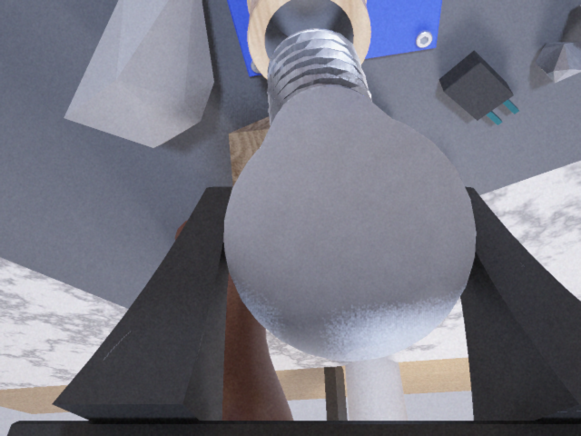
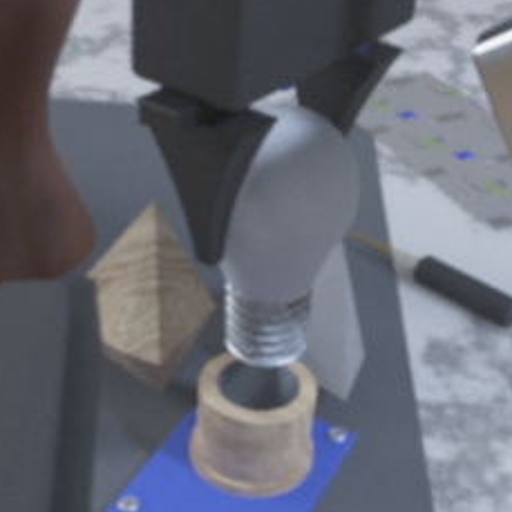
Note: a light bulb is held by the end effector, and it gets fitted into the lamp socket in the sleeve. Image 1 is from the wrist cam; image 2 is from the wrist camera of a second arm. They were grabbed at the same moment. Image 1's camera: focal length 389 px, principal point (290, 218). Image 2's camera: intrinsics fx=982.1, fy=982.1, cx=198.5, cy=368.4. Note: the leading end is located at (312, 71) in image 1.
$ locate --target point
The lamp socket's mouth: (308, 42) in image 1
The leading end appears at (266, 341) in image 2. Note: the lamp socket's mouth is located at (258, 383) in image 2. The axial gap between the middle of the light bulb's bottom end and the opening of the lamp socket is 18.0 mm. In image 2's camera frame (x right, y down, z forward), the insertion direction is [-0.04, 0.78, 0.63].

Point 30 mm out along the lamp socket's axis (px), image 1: (312, 103)
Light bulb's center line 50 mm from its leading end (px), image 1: (340, 214)
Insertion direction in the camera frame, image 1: [0.00, -0.80, 0.60]
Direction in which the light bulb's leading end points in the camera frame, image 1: [-0.08, -0.80, 0.60]
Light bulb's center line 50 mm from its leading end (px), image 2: (274, 204)
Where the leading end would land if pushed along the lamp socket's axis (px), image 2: (261, 386)
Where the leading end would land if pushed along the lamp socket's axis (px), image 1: (310, 37)

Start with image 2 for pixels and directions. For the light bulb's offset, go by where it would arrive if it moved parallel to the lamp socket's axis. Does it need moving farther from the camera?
Yes.

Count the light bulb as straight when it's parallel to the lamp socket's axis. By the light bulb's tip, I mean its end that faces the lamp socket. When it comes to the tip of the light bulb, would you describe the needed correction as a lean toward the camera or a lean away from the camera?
Toward

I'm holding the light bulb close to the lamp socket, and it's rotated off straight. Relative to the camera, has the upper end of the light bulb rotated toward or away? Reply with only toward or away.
toward

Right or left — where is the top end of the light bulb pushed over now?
It is pushed over to the left.

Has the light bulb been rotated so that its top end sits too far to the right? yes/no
no

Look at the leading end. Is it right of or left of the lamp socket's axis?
Right

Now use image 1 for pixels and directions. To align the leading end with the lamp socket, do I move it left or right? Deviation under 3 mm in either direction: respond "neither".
neither
